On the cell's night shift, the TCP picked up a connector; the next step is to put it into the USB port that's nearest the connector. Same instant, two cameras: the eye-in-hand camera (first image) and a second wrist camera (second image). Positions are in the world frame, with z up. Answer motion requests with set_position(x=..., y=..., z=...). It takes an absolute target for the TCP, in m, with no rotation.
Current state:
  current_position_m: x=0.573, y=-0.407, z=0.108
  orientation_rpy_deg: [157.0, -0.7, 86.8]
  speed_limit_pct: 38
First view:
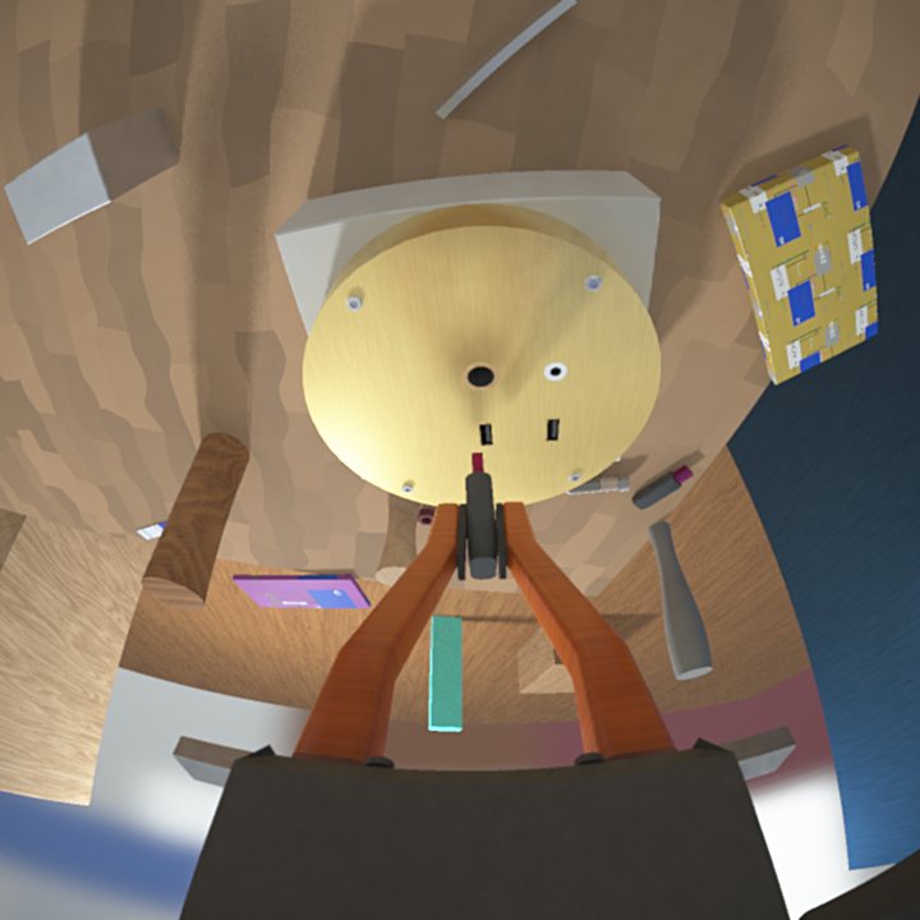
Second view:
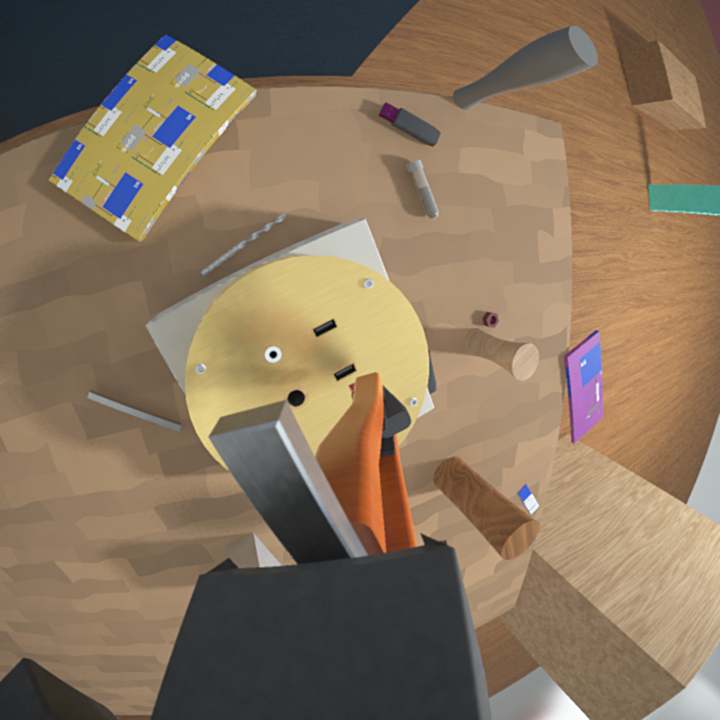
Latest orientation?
[157.0, -0.7, 86.8]

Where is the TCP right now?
x=0.573, y=-0.407, z=0.108

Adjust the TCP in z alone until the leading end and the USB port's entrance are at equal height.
set_position(x=0.573, y=-0.407, z=0.095)

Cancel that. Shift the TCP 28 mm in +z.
set_position(x=0.573, y=-0.407, z=0.136)
